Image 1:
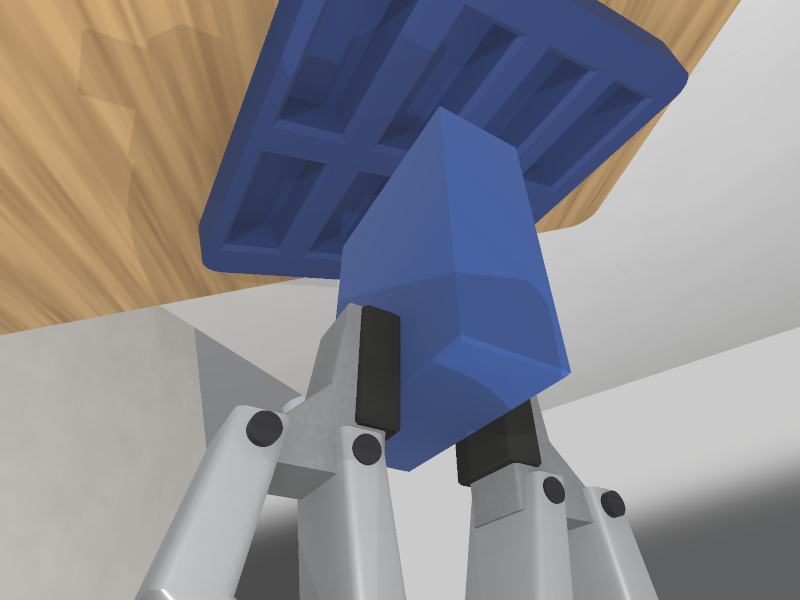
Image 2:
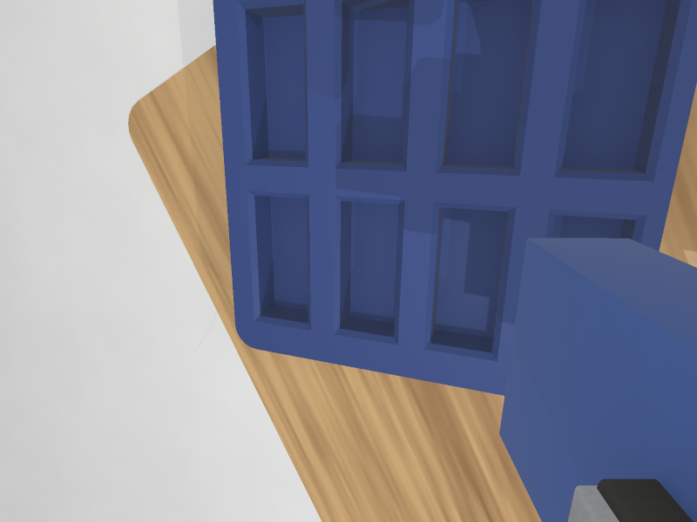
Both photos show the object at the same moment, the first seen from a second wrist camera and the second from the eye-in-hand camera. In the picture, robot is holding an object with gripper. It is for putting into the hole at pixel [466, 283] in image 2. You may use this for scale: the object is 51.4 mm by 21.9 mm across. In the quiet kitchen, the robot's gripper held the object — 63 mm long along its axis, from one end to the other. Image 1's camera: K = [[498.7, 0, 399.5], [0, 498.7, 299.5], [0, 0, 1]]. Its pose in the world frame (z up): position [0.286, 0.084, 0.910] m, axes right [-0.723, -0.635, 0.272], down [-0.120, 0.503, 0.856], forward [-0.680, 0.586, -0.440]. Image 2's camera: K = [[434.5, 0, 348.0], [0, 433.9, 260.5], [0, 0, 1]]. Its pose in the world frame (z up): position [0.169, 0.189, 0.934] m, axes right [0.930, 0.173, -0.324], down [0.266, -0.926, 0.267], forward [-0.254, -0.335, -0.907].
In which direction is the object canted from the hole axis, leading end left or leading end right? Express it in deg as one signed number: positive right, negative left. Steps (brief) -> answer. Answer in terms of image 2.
Leading end at (557, 342)
30 mm back along its center line: (639, 429)
If it were straight, that would be at (576, 418)
The difference has a component of 65.7 px right
At about 6.71 px/mm, that's 65.7 / 6.71 = 9.8 mm
Its back end leans asin(9.8 / 30) = 19° that way, so its leading end points left
Final answer: -19

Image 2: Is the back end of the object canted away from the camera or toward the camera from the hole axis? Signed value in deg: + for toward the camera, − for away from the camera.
-4

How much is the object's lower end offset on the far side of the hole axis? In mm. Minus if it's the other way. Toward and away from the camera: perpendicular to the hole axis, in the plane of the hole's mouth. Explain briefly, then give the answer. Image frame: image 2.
Image 2: leading end at (557, 342), hole at (466, 283)
Image 1: leading end at (420, 200), hole at (444, 97)
Let g be the gap along the axis, d the offset away from image 2's camera, and s the offset to the right in image 2
s ≈ 24.3 mm
In image 2 it looks 8.3 mm out along the axis: 0.32 g + 0.92 d - 0.22 s = 8.3
In image 1 it looks 20.2 mm out along the axis: 0.71 g - 0.46 d - 0.53 s = 20.2
Solving: g = 45.9 mm, d = -1.1 mm
Final answer: -1.1
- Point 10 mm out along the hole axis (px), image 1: (454, 118)
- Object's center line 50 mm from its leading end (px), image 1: (427, 360)
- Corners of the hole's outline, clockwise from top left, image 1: (465, 12), (520, 39), (428, 159), (378, 147)
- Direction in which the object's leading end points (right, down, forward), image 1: [0.00, -0.78, 0.63]
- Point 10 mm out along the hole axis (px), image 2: (463, 293)
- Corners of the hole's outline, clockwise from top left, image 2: (439, 208), (508, 212), (491, 355), (429, 345)
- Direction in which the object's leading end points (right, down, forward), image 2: [-0.01, -0.32, 0.95]
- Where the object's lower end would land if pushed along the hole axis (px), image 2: (541, 281)
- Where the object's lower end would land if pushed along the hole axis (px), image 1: (377, 86)
